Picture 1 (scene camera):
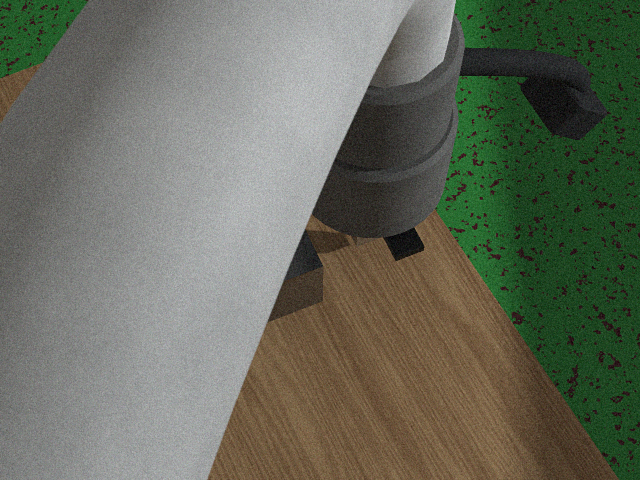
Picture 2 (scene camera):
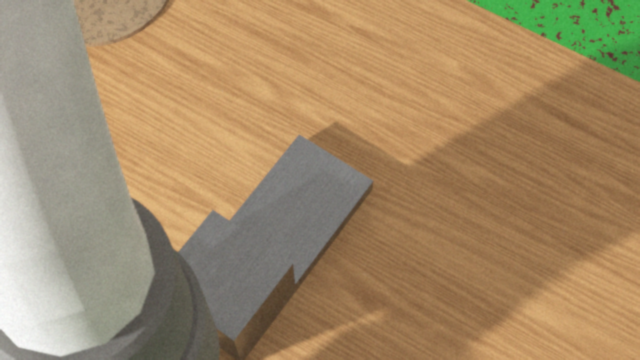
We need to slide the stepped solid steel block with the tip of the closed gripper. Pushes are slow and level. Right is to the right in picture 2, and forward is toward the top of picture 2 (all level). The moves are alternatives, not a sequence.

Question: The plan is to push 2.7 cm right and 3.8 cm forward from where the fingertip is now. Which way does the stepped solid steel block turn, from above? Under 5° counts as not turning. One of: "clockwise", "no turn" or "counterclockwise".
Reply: no turn

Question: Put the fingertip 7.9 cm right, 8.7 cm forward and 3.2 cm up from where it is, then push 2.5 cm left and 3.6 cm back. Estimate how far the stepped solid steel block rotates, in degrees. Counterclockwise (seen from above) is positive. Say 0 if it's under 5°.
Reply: -12

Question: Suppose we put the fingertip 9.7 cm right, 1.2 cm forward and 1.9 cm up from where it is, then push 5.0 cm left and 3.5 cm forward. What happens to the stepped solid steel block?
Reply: It slides, and turns clockwise by about 10° (seen from above).

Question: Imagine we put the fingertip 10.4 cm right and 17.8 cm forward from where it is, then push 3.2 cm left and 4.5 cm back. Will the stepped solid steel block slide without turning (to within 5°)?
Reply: Yes

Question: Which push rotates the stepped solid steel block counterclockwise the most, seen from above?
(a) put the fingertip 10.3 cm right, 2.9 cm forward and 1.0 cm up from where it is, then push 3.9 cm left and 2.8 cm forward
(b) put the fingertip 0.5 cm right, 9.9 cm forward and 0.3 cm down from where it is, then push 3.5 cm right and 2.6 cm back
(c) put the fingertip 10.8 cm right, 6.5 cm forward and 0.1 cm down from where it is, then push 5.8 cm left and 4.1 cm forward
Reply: (c)

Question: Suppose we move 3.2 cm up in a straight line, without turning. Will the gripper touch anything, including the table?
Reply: No

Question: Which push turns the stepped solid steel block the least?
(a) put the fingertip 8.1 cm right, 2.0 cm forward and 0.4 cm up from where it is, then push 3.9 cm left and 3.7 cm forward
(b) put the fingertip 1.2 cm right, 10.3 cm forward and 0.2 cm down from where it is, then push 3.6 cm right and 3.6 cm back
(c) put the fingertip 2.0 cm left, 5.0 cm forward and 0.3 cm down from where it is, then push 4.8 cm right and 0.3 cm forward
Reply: (b)

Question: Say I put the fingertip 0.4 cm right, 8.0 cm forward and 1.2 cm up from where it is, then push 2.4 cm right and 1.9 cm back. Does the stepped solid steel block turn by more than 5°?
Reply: Yes

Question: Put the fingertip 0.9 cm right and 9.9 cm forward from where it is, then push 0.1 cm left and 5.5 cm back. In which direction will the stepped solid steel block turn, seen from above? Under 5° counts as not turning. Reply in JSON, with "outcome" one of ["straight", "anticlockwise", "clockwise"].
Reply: {"outcome": "anticlockwise"}

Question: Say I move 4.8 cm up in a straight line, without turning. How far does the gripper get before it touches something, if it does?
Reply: All the way
